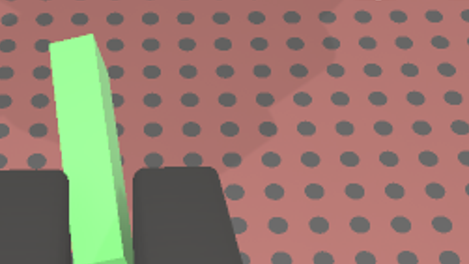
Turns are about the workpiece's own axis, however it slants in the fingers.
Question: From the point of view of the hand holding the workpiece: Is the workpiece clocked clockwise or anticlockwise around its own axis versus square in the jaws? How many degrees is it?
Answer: Anticlockwise, 13°
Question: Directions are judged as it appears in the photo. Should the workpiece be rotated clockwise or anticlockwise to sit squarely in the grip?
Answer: Clockwise
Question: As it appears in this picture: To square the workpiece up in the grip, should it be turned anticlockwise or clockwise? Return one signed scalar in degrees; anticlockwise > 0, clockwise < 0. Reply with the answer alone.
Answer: -13
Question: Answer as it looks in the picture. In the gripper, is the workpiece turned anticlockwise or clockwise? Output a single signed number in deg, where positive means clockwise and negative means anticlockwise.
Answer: -13
